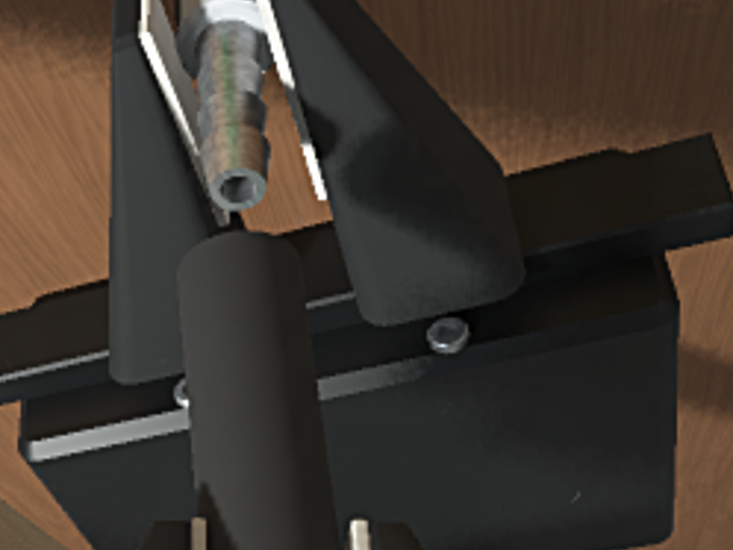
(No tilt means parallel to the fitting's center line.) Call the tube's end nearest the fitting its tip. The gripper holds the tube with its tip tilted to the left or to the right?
The tip is tilted to the left.
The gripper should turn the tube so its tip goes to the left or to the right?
So the tip goes to the right.
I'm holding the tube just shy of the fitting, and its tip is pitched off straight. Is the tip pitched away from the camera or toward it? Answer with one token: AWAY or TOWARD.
TOWARD
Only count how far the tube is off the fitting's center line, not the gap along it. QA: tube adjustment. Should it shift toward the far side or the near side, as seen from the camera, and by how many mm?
Far side, 1.4 mm
